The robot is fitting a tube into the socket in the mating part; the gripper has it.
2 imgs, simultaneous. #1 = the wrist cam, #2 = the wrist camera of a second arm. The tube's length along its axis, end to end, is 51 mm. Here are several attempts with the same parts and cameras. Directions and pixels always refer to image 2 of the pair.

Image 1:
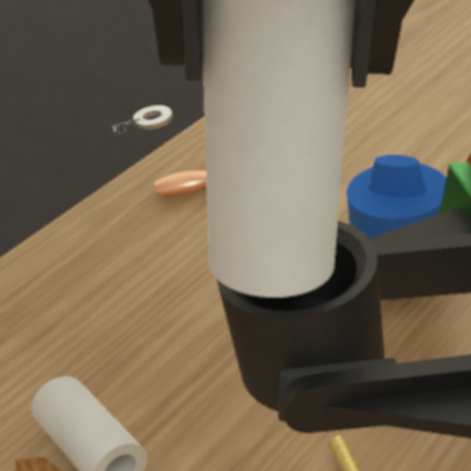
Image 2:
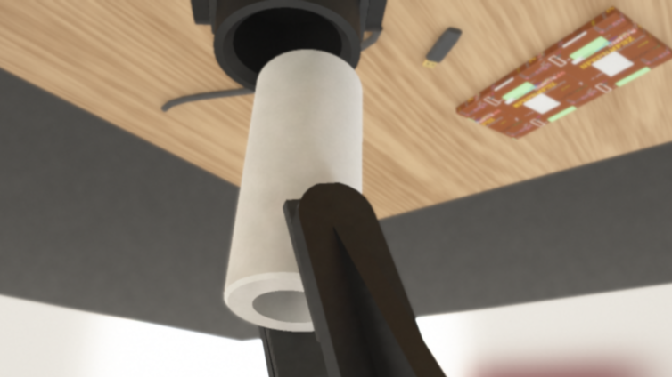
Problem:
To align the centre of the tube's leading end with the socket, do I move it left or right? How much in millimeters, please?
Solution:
left, 5 mm
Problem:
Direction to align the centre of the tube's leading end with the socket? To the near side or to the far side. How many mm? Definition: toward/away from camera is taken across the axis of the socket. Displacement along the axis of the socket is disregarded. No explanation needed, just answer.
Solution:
near side, 5 mm
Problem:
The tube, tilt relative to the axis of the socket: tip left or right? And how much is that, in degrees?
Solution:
right, 3°
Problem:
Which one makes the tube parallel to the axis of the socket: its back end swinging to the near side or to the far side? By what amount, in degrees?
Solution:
far side, 11°
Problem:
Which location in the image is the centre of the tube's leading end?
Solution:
(309, 92)
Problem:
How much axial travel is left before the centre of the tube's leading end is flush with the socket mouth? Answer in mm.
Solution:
6 mm

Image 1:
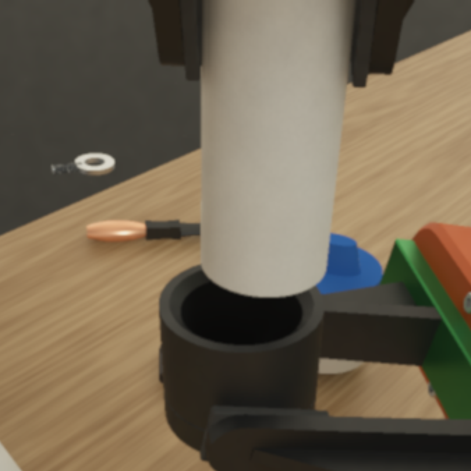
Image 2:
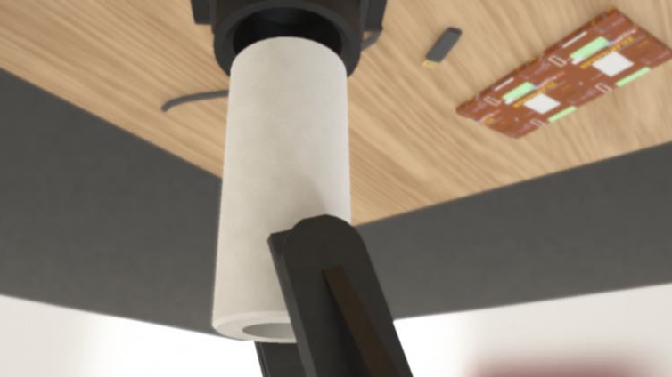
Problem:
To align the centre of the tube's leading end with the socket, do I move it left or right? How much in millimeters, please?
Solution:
0 mm
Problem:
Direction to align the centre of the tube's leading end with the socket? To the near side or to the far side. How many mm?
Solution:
far side, 4 mm
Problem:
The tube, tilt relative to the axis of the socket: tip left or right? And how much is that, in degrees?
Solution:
0°
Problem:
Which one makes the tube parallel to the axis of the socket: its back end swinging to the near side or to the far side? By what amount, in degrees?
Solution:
far side, 1°
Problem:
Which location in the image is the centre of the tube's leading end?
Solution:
(288, 77)
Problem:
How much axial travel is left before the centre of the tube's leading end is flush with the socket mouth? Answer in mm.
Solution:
9 mm

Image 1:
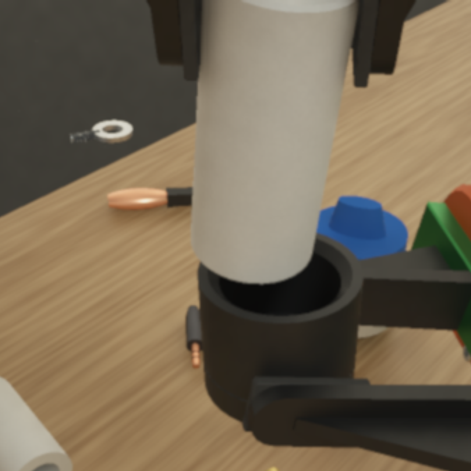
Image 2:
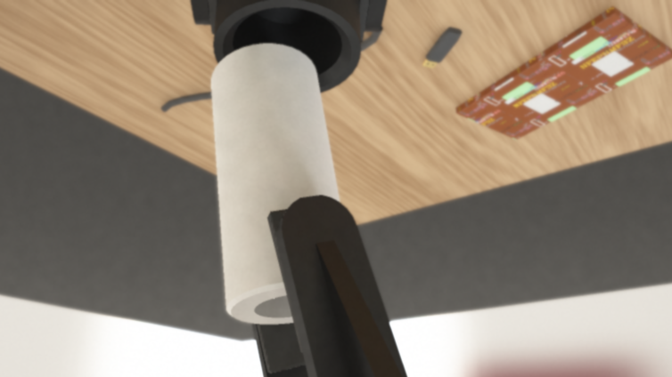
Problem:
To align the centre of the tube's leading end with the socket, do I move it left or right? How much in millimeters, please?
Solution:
right, 5 mm
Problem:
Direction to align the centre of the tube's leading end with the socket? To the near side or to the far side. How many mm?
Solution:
near side, 5 mm
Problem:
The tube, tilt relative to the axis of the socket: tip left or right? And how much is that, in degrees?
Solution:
left, 8°
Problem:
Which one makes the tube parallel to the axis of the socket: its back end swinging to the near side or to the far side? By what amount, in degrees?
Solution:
far side, 5°
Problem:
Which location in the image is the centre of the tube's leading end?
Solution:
(264, 83)
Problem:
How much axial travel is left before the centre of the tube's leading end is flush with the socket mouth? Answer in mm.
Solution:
4 mm
